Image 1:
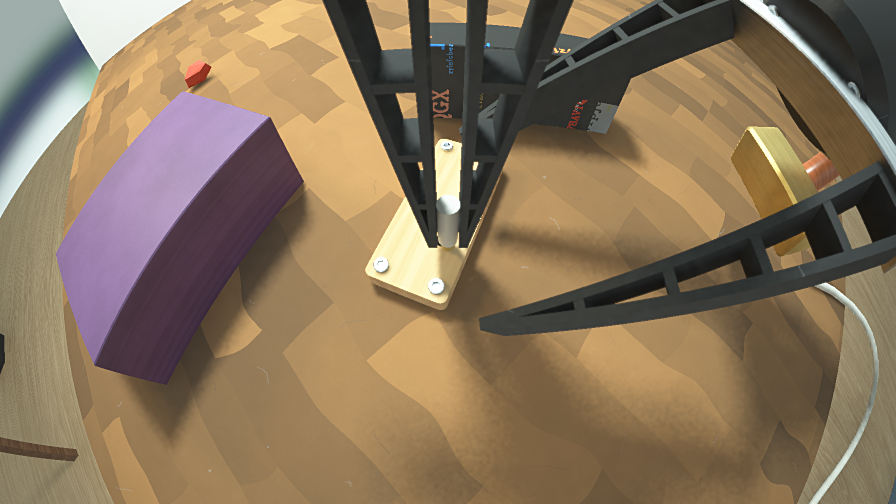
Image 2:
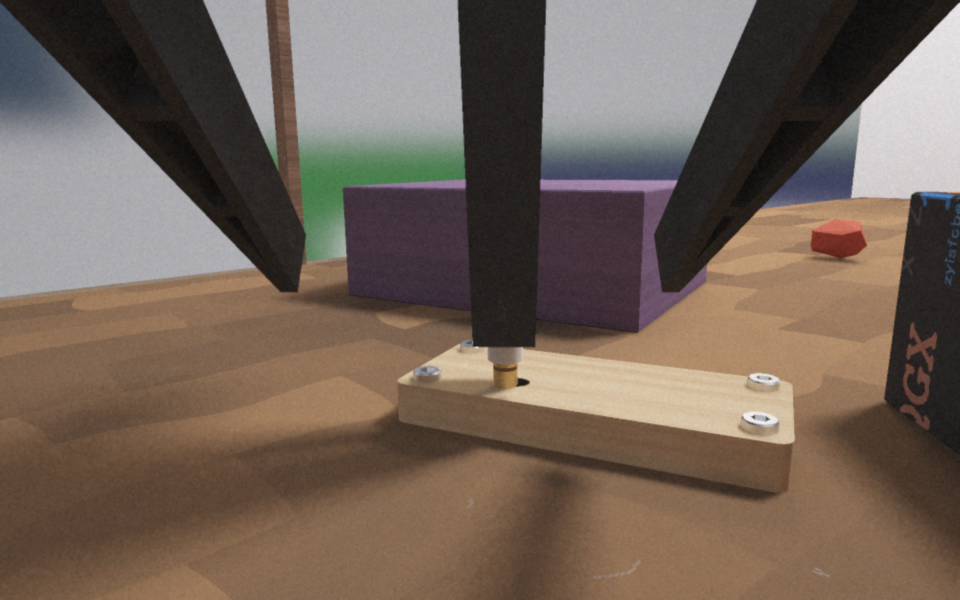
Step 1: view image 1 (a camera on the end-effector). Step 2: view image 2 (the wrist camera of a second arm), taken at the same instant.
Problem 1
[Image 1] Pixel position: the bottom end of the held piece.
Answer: (448, 245)

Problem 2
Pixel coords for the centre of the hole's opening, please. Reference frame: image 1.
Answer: (442, 240)

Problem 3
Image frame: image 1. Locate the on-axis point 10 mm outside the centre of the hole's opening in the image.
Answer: (442, 227)

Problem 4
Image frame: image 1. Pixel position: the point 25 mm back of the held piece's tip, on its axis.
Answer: (448, 210)

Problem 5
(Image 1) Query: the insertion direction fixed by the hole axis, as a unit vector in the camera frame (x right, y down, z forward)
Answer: [0.00, 0.45, 0.89]

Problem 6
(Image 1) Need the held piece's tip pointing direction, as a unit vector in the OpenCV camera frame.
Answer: [0.00, 0.45, 0.89]

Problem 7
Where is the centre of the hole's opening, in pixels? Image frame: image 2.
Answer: (516, 382)

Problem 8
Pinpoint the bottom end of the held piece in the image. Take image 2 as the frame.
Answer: (505, 384)

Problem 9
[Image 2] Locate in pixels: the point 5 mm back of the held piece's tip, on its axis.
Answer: (505, 362)

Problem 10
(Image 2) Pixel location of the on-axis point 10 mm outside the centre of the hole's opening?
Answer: (516, 337)

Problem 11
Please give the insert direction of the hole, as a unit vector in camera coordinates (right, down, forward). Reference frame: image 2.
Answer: [0.01, 0.98, 0.21]

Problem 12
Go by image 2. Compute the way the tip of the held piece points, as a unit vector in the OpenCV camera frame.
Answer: [0.01, 0.98, 0.21]

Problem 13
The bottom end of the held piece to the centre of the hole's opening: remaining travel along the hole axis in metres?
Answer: 0.0001 m

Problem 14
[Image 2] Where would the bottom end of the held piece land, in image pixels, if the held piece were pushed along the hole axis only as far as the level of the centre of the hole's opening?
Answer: (505, 385)

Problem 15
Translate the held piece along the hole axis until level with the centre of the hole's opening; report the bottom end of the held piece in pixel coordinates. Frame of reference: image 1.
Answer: (448, 246)

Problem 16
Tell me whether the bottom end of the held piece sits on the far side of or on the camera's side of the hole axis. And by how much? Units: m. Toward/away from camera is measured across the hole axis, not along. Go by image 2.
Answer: Camera's side, 0.0021 m

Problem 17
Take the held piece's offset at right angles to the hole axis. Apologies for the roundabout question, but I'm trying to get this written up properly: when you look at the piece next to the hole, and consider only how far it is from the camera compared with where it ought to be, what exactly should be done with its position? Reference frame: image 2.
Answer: Move it farther from the camera

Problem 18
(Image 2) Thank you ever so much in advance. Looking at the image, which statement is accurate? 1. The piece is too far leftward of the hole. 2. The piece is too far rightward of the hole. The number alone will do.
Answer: 1

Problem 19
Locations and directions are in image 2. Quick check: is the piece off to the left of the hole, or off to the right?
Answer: It's off to the left.
